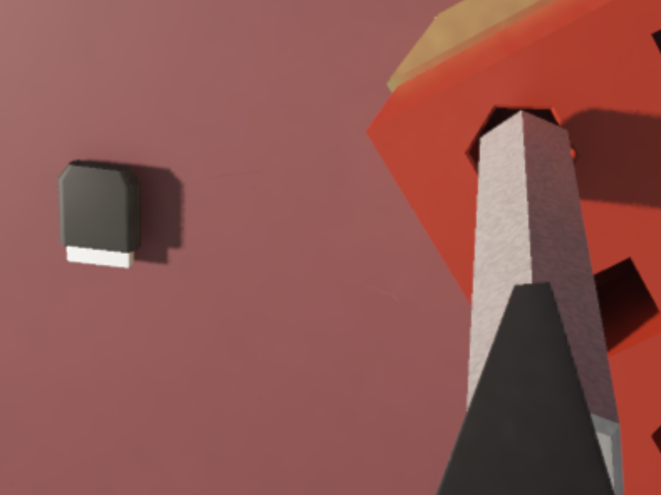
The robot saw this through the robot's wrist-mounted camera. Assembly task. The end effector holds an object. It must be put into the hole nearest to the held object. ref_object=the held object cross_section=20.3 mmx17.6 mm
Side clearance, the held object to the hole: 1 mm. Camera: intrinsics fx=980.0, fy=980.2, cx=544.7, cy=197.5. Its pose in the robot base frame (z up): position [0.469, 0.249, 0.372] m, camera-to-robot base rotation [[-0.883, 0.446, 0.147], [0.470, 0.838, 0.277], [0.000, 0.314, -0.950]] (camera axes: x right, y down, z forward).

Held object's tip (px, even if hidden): (526, 155)
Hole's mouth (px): (522, 154)
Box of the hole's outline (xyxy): [471, 108, 573, 199]
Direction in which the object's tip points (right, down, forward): [-0.04, -0.41, 0.91]
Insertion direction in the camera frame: [0.00, -0.31, 0.95]
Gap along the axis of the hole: 3.9 mm
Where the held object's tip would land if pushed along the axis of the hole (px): (526, 149)
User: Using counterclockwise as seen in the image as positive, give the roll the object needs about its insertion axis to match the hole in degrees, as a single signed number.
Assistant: 23
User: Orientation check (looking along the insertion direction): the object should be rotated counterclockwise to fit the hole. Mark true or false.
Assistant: True
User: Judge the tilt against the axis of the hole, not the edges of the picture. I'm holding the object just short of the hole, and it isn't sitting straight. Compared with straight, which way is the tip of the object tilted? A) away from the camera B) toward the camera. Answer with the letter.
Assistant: B
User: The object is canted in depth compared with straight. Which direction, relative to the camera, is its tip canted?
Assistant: Toward the camera
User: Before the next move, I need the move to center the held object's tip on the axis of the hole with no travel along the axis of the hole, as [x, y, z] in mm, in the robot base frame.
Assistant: [1.3, 0.5, 0.0]
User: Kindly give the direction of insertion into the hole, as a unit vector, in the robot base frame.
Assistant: [0.00, 0.00, -1.00]
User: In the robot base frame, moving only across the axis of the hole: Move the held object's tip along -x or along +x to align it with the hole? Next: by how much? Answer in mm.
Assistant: +x, 1.3 mm
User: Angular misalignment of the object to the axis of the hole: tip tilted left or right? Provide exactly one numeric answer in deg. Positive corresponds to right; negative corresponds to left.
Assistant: -3
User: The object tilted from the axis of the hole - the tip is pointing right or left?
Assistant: Left
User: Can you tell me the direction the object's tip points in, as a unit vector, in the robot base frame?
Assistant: [-0.01, -0.11, -0.99]
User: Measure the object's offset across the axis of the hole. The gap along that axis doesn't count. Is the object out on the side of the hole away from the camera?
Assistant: No
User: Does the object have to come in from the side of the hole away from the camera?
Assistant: No
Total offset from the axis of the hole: 1.4 mm
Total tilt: 7 degrees
